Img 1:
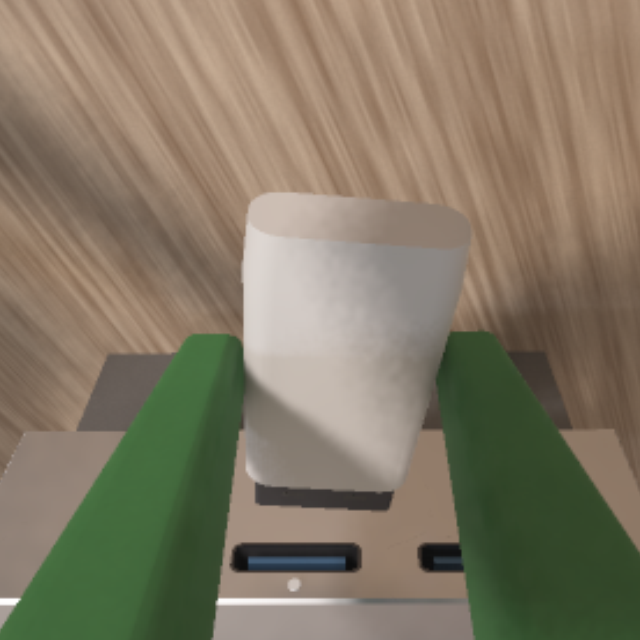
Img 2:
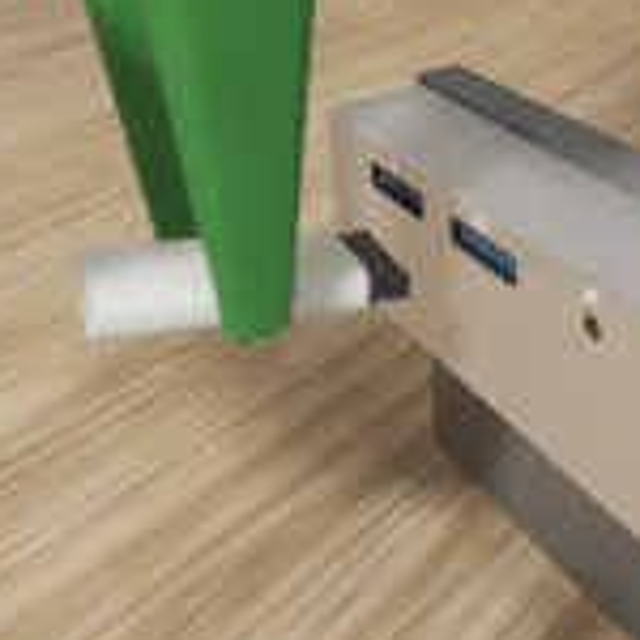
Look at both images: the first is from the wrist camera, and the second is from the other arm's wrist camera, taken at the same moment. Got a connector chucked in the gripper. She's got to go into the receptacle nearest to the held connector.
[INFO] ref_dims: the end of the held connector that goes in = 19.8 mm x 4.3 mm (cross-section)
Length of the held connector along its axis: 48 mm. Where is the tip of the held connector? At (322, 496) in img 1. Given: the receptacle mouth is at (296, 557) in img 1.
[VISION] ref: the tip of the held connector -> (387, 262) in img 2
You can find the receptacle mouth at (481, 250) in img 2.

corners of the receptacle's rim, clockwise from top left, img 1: (235, 545), (358, 545), (358, 570), (232, 570)
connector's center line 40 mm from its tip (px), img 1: (351, 287)
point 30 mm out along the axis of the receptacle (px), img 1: (285, 423)
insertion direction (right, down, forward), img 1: [0.01, 0.76, 0.65]
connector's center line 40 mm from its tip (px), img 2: (140, 289)
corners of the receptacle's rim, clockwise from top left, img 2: (450, 216), (515, 260), (515, 287), (451, 241)
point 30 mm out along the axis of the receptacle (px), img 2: (317, 299)
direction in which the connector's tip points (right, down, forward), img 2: [0.91, -0.04, 0.40]
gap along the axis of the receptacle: 15 mm
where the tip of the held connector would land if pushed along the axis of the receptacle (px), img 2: (467, 239)
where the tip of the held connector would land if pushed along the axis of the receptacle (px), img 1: (325, 558)
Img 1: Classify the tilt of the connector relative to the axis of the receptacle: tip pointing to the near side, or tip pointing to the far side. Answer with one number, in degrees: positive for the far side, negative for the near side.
8
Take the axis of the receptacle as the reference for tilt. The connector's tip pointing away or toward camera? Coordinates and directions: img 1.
away
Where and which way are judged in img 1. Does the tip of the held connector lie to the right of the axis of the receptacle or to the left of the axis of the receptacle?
right
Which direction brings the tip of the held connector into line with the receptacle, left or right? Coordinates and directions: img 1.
left
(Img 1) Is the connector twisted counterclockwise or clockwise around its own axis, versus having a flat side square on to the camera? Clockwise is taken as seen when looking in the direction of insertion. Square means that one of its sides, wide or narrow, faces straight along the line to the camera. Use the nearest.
counterclockwise
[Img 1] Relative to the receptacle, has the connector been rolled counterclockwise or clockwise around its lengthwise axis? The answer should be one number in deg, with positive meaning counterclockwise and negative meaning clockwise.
1
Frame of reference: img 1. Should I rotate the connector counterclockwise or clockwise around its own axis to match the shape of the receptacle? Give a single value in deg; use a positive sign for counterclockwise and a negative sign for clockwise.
-1
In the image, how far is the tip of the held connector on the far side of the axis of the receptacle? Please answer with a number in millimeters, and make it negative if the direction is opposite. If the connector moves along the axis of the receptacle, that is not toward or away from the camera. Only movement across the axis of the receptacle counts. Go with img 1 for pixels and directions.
-1
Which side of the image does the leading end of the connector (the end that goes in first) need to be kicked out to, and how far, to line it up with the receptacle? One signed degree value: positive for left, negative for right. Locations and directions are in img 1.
-5°
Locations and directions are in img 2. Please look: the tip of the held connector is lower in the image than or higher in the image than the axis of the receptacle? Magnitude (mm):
higher, 2 mm
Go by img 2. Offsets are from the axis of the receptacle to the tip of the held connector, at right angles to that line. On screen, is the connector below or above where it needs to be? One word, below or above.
above
